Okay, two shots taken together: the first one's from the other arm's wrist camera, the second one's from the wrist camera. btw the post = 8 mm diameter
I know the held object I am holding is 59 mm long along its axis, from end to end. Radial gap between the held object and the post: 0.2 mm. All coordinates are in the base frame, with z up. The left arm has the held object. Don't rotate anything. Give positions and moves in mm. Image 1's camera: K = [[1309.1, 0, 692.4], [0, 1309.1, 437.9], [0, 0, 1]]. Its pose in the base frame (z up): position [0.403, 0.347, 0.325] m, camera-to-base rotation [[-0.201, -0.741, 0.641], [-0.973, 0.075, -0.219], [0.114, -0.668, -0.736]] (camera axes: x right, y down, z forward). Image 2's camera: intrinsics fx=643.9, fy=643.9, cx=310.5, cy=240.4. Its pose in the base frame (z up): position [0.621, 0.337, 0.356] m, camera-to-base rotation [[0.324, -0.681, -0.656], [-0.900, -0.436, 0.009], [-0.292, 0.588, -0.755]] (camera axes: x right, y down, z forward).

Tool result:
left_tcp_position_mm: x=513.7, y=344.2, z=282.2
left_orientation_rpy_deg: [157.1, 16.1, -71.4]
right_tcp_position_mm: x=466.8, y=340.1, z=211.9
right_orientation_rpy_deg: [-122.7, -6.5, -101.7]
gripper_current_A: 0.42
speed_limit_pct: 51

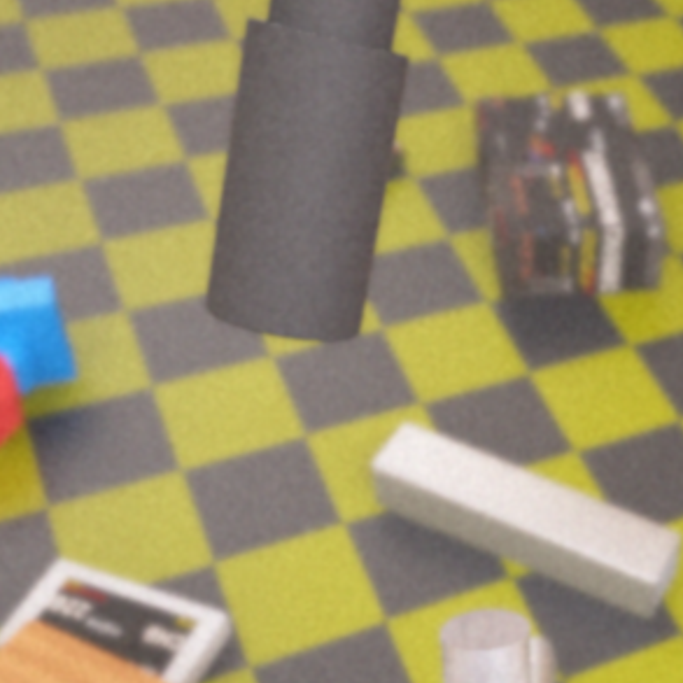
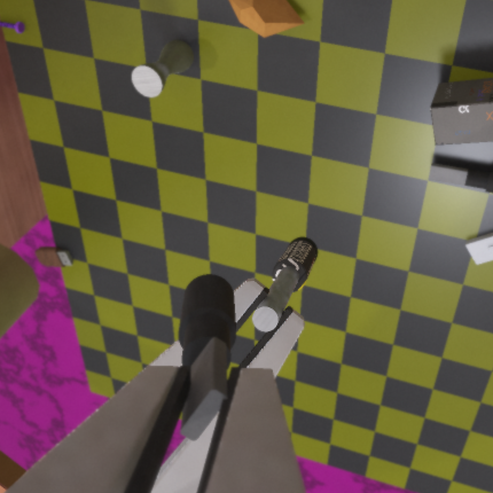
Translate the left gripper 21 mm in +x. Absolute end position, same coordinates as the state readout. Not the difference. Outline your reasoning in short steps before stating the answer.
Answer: Now at x=513.7, y=344.2, z=282.2
Move by x=21.0, y=0.0, z=0.0
x: 513.7 + 21.0 = 534.7
y: 344.2 + 0.0 = 344.2
z: 282.2 + 0.0 = 282.2
Answer: x=534.7, y=344.2, z=282.2

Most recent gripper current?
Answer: 0.42 A

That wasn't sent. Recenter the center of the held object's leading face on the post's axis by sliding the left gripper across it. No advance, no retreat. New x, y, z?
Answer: x=506.4, y=328.9, z=286.3
